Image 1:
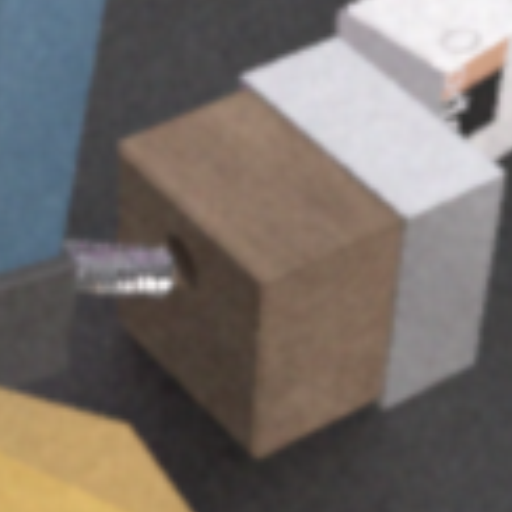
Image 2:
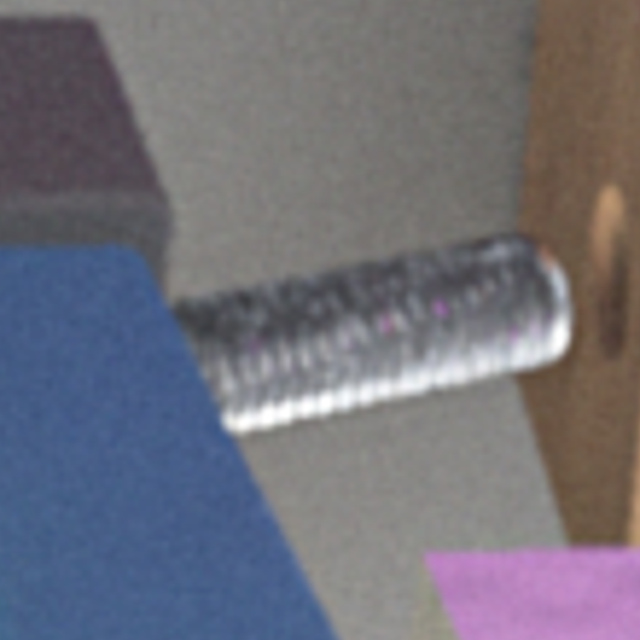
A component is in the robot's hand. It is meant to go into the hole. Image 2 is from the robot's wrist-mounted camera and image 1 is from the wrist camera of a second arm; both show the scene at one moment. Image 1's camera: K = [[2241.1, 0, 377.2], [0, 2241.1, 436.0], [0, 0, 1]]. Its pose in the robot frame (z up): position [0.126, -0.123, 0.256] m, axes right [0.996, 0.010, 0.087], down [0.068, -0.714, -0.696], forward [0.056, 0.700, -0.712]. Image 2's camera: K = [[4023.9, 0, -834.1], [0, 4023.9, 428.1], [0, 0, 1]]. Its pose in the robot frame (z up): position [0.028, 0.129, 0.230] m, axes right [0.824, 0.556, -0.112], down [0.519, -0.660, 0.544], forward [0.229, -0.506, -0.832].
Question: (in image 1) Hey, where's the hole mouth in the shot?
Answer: [178, 261]
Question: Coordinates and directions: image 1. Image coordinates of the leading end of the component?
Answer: [159, 272]
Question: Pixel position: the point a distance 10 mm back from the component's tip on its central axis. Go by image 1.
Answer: [92, 267]
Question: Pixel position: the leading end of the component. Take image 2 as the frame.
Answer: [529, 298]
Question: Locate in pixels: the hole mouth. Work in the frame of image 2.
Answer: [610, 274]
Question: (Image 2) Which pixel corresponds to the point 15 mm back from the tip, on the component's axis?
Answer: [229, 358]
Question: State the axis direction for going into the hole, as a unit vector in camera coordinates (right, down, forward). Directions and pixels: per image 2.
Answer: [0.99, -0.02, -0.15]
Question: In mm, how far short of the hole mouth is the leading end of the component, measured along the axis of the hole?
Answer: 3 mm
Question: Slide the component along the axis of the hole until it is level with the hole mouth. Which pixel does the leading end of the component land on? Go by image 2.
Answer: [611, 296]
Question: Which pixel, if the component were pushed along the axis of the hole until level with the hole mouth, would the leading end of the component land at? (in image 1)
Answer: [182, 262]
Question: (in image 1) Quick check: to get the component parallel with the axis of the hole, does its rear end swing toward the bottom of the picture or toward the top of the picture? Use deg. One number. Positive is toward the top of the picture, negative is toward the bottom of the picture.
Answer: -22
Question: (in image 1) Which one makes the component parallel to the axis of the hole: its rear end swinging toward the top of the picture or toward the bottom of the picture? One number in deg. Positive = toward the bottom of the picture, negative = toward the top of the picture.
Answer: +22
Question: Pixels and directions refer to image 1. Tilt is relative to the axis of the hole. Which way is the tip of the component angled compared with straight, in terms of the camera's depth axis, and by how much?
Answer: Away from the camera, 16°
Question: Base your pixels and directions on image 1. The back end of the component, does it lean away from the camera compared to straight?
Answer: No
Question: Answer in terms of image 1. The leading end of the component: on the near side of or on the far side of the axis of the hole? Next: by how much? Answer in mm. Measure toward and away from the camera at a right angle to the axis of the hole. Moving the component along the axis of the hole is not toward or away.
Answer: near side, 1 mm
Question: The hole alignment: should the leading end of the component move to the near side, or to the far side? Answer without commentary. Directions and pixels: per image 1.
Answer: far side
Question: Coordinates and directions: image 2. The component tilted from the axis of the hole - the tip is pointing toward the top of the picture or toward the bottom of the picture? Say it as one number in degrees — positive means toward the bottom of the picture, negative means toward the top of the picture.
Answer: -8
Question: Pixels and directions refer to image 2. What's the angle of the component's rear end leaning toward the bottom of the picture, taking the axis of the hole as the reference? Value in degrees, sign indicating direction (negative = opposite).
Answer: +8
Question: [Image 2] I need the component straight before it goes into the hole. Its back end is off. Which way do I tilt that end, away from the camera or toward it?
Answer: Away from the camera.
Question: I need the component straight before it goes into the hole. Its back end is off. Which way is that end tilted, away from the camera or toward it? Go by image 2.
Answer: Toward the camera.
